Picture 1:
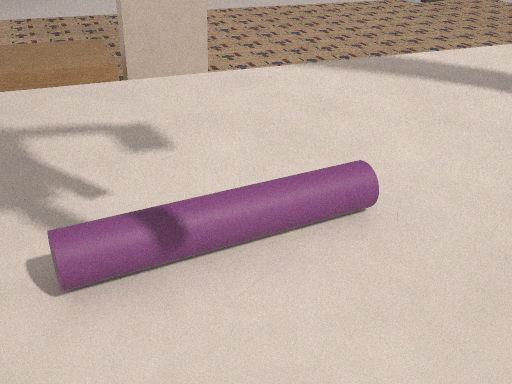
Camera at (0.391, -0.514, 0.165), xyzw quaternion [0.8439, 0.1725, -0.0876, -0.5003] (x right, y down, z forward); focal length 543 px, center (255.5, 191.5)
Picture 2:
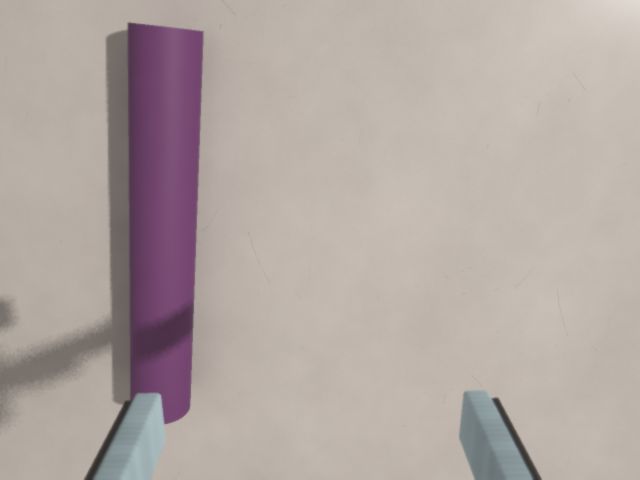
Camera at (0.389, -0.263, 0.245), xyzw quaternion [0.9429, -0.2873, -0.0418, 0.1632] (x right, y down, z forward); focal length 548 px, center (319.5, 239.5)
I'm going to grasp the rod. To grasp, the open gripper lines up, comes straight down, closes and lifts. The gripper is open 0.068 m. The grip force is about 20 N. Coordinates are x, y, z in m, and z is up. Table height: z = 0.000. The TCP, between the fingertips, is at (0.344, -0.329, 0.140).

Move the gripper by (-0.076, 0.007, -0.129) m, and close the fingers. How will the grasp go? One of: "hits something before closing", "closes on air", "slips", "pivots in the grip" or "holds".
holds
